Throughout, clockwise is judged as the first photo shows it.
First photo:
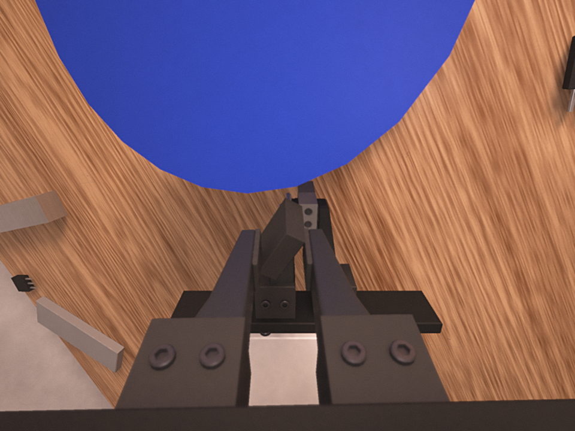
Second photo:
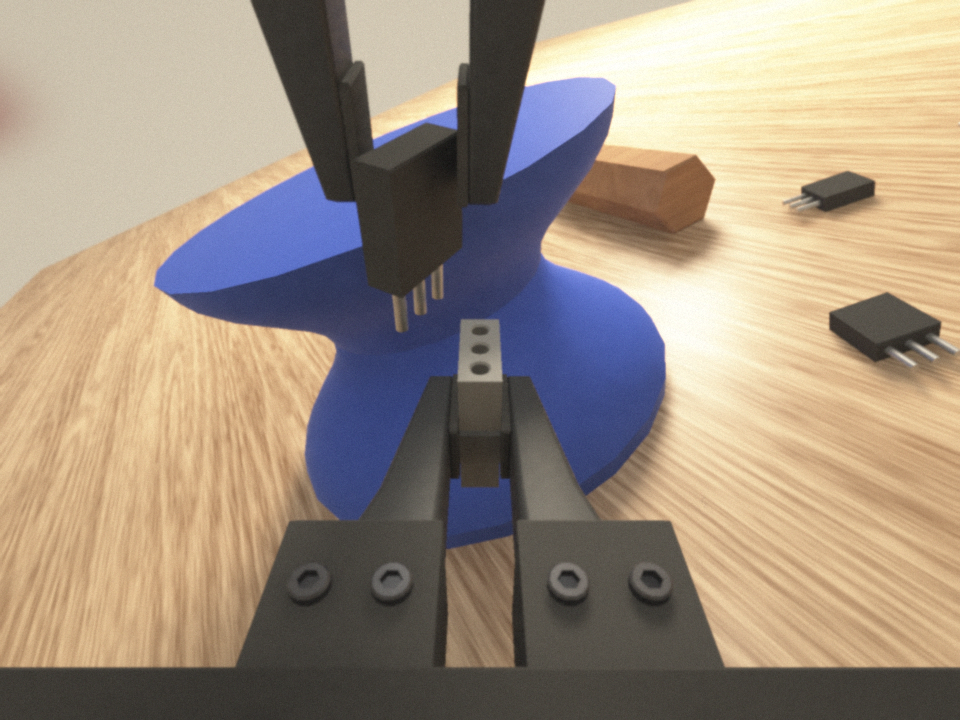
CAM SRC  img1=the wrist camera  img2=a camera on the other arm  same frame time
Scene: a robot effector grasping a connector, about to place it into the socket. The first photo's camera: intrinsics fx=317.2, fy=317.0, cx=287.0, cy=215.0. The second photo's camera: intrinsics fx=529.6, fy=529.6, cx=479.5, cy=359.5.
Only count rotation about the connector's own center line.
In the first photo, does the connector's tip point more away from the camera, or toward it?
away
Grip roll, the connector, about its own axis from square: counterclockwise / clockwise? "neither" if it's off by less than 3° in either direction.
clockwise
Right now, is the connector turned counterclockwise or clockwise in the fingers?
clockwise
